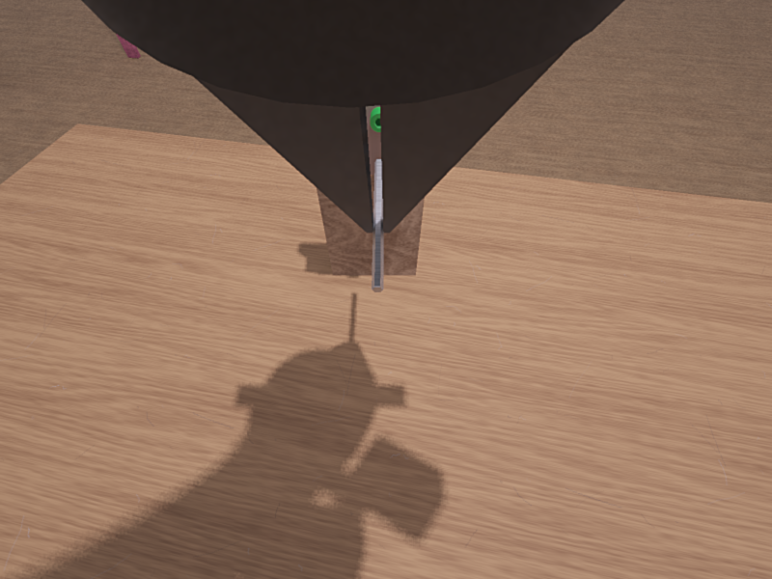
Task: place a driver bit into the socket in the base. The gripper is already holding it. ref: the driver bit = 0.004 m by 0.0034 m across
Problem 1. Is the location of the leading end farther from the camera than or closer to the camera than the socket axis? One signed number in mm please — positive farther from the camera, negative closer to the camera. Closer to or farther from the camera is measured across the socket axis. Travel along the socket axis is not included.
11.7

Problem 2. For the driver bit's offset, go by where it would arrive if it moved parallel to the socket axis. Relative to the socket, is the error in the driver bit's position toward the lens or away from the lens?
Away from the lens

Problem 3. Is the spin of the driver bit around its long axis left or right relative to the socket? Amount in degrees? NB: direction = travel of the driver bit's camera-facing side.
Can't tell exactly from this view: probably between 19 degrees left and 10 degrees right. I'd look again from closer, or from another side.

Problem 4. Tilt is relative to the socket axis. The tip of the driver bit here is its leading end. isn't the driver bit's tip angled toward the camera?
no

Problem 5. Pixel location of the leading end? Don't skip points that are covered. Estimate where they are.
(379, 162)

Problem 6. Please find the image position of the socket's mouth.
(379, 123)

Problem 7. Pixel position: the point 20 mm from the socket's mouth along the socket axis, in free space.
(379, 148)

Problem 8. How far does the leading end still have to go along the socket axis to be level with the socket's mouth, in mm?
12.6 mm

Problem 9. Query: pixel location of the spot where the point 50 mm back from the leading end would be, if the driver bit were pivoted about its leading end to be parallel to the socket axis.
(377, 241)

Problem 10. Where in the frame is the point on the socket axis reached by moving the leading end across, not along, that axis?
(379, 138)

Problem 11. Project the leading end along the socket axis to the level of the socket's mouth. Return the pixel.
(379, 146)
